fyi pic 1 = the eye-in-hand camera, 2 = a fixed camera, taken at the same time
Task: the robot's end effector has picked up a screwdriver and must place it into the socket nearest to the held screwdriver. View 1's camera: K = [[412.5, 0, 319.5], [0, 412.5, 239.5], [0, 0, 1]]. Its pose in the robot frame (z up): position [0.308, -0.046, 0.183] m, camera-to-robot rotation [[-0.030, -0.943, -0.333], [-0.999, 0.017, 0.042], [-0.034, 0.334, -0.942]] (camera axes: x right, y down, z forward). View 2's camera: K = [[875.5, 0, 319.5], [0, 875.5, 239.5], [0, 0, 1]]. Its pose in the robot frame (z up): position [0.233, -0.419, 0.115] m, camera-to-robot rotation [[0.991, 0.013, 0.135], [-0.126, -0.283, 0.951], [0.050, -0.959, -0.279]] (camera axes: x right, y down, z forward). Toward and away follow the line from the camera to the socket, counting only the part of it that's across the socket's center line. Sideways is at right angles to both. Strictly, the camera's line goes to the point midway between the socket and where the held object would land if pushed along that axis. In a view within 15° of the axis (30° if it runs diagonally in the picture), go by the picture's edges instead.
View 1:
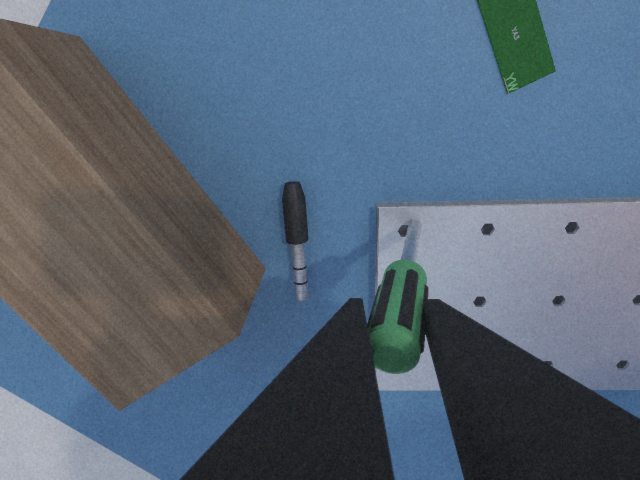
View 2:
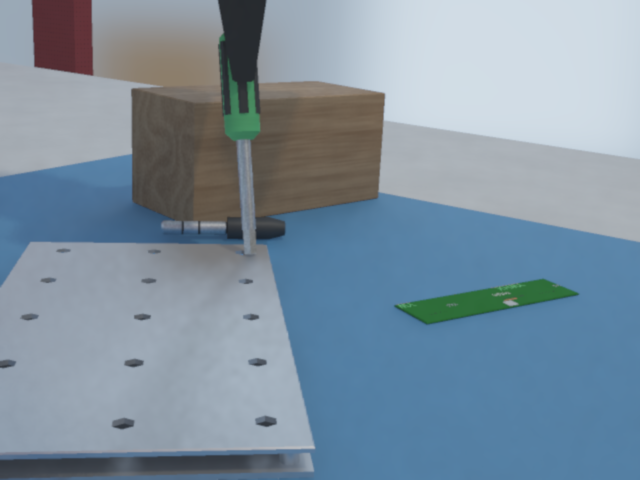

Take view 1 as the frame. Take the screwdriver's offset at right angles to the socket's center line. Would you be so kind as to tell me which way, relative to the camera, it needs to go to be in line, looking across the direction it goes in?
Away from the camera
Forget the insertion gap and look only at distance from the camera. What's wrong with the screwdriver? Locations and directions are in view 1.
Too close to the camera.
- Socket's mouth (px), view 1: (404, 231)
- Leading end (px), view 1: (415, 224)
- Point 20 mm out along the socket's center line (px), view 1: (412, 246)
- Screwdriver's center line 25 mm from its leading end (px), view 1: (410, 248)
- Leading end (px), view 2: (250, 254)
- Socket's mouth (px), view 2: (241, 252)
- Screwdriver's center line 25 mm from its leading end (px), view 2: (246, 192)
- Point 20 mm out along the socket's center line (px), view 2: (243, 205)
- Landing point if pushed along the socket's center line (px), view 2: (250, 255)
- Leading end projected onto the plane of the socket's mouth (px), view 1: (414, 223)
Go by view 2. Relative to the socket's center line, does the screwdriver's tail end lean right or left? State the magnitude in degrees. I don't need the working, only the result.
Left, 5°
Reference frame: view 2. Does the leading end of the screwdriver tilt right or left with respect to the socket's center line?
Right
